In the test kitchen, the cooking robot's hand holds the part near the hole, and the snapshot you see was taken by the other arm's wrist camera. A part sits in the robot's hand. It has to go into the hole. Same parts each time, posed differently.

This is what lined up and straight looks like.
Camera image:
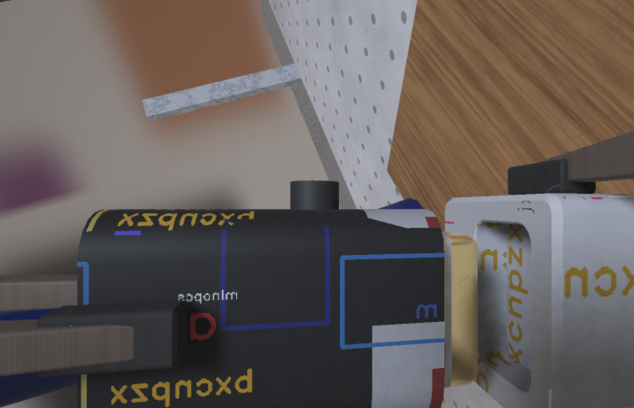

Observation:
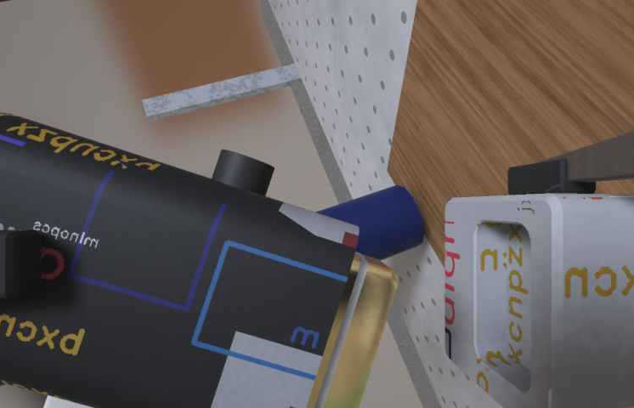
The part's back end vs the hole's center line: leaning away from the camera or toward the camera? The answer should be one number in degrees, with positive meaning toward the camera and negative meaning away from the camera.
0
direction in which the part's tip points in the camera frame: [0.95, 0.31, 0.07]

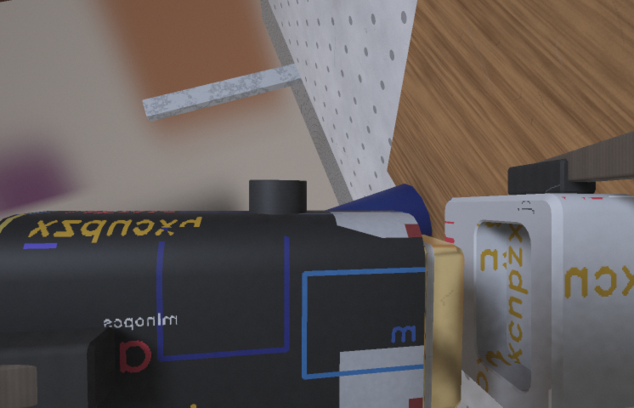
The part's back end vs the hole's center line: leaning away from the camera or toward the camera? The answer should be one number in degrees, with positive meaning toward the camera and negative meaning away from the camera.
1
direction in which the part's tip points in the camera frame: [0.98, 0.00, 0.20]

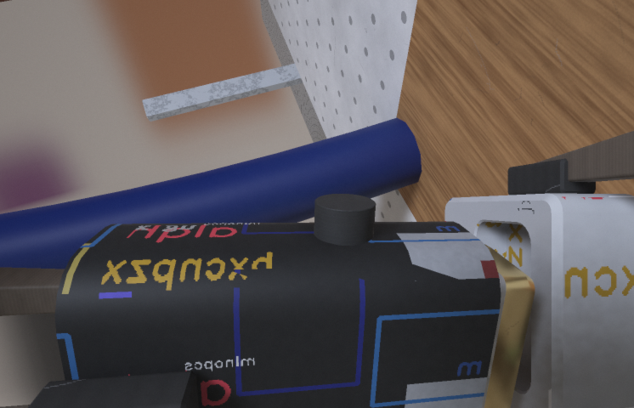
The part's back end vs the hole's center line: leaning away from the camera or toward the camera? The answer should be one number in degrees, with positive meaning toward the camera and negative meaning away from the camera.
0
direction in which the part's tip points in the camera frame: [0.98, 0.00, 0.19]

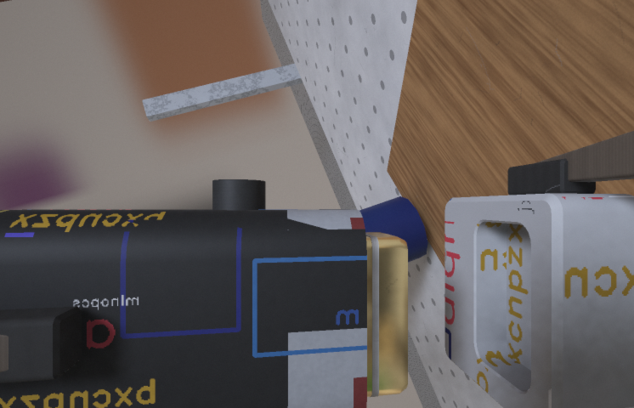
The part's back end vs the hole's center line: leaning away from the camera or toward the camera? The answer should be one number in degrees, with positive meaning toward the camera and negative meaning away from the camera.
0
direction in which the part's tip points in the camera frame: [0.98, 0.00, 0.19]

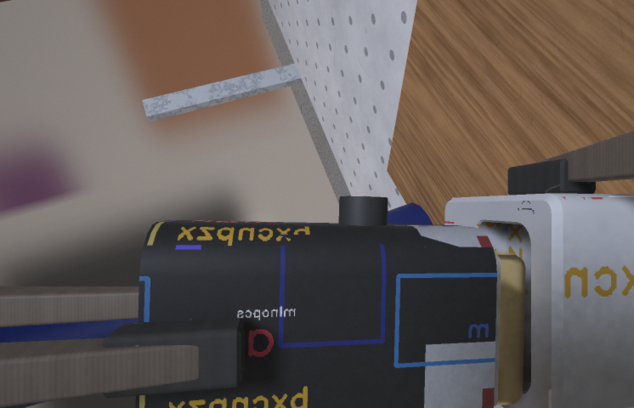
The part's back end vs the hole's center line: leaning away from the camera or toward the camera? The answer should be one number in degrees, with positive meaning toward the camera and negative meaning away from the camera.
1
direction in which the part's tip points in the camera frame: [0.98, 0.03, 0.20]

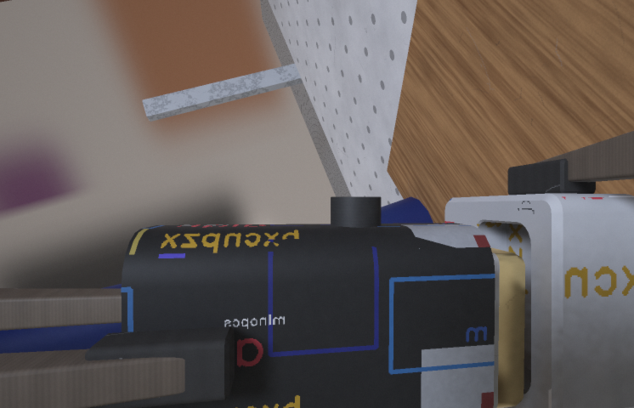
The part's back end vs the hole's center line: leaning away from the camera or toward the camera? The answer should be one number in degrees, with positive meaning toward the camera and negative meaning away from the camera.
0
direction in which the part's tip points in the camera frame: [0.98, 0.00, 0.19]
